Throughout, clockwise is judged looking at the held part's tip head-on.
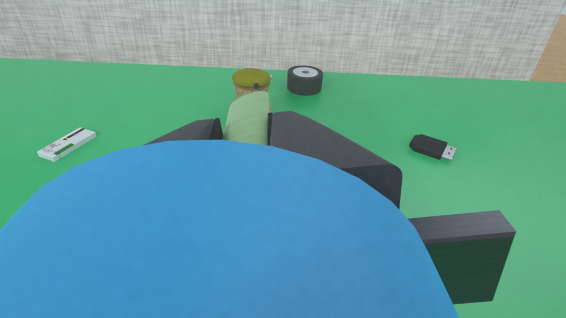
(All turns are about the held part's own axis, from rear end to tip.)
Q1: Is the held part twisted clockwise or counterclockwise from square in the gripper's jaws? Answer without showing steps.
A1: clockwise
